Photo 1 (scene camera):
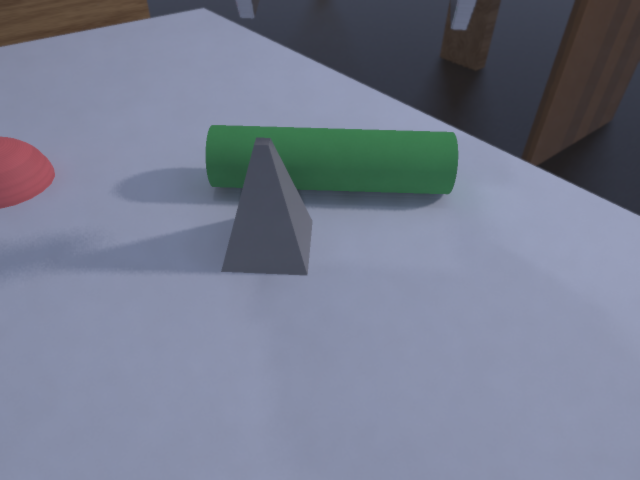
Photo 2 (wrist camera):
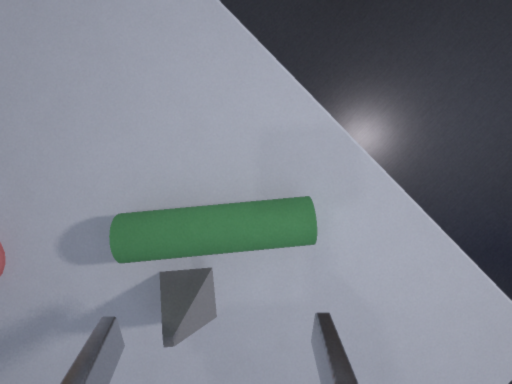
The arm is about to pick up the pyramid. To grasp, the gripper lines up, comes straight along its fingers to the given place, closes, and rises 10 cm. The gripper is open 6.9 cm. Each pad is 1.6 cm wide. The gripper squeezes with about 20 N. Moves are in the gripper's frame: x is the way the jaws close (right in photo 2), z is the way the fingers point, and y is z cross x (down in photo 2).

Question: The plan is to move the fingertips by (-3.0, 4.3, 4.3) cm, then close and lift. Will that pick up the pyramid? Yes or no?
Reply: Yes

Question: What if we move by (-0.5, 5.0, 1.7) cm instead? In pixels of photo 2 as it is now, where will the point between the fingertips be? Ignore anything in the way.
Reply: (215, 370)

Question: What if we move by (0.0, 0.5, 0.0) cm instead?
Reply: (218, 339)
